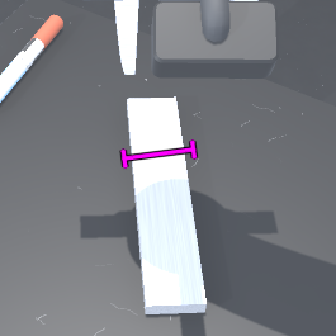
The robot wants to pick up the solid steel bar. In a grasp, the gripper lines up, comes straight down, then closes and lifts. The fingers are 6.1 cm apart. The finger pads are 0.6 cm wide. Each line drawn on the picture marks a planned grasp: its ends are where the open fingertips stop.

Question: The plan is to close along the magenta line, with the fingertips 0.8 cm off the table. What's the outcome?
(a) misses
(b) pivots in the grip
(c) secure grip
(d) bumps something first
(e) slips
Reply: b
